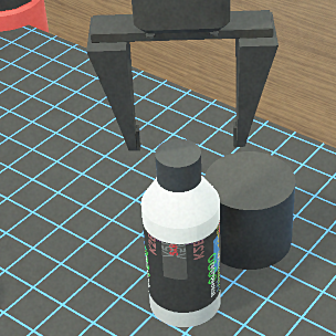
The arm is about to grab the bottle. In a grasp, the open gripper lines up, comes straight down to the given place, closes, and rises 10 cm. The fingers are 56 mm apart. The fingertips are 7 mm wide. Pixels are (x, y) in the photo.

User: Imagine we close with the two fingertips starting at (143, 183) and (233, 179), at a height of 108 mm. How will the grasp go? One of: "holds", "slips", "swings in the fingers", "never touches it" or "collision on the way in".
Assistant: holds
